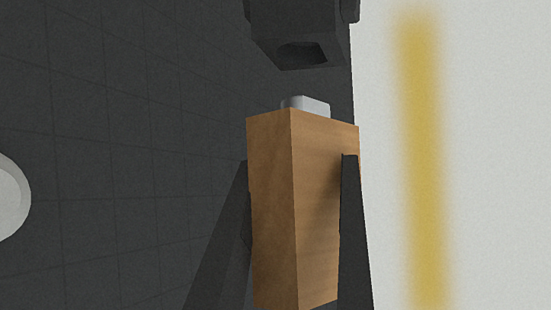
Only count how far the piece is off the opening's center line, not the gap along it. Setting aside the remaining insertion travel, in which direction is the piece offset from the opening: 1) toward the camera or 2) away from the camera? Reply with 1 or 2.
2

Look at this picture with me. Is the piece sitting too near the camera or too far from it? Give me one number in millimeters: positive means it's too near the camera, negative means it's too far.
-3.4 mm

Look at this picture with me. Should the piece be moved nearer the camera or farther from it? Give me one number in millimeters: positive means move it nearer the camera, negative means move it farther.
+3.4 mm

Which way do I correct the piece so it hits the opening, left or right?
right
